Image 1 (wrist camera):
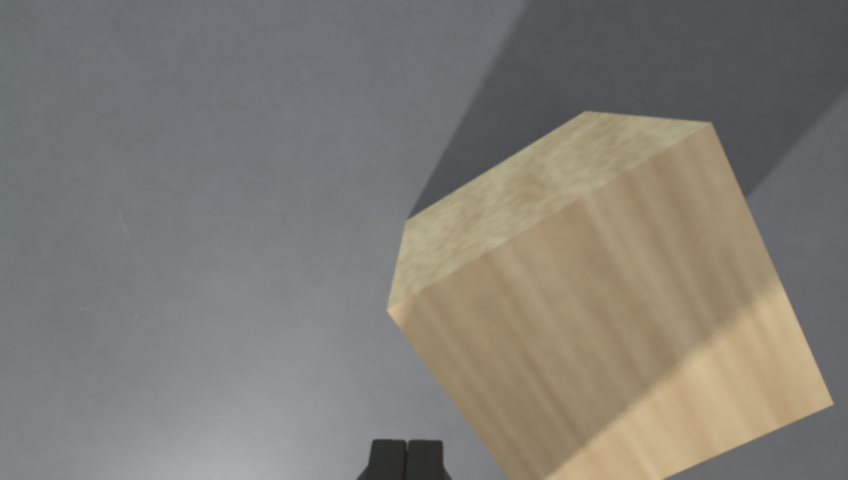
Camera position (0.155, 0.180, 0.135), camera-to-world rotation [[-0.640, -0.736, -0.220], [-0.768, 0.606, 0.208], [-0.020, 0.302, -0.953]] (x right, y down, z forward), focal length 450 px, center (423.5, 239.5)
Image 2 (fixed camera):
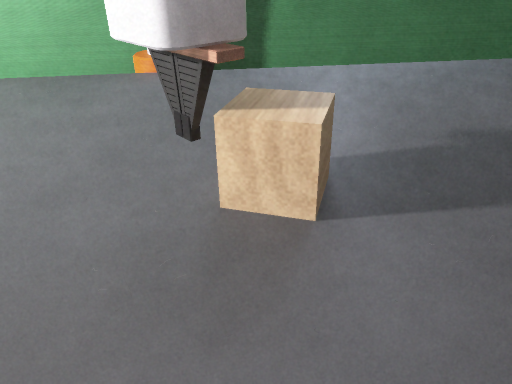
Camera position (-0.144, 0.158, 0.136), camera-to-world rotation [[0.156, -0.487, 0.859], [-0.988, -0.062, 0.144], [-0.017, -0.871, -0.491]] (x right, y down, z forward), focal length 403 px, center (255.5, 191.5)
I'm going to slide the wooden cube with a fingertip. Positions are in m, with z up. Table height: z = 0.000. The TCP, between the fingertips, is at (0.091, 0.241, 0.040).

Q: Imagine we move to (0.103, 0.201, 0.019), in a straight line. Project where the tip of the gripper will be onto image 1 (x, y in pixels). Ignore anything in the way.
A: (492, 297)

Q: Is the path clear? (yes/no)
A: no

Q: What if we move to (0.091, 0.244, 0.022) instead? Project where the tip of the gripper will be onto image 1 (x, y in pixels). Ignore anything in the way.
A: (402, 412)

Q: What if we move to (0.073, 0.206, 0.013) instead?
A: (533, 366)
